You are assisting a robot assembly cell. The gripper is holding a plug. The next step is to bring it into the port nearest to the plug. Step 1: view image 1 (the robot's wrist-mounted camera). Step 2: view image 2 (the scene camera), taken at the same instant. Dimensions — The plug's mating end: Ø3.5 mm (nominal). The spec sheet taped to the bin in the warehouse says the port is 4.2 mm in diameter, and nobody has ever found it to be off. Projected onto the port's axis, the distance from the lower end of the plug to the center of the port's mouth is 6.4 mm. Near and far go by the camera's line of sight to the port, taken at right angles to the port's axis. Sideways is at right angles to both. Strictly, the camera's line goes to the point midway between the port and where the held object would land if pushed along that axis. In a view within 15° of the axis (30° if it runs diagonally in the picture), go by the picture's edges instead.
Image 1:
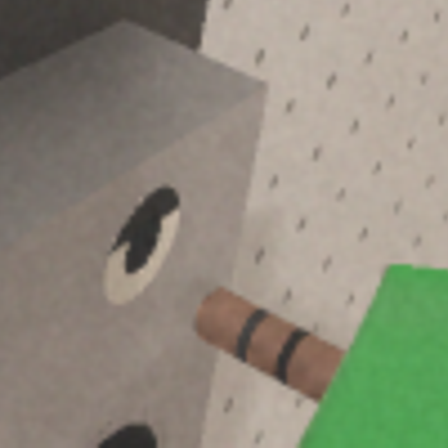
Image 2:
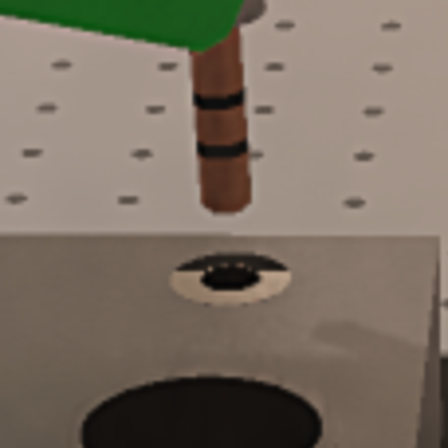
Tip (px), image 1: (206, 310)
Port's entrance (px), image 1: (142, 244)
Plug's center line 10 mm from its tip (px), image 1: (315, 368)
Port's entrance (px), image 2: (230, 279)
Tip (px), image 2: (227, 207)
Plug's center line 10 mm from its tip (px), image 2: (216, 68)
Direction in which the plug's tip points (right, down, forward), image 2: [0.09, 0.85, 0.52]
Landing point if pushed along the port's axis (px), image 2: (229, 294)
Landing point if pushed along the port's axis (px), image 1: (138, 274)
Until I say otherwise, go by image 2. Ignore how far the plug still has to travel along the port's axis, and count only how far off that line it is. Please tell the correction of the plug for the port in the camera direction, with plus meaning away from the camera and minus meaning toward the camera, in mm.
+2 mm
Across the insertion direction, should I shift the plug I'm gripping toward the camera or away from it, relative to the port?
I should shift it away from the camera.
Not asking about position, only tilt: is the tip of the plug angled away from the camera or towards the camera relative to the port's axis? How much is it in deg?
2° towards
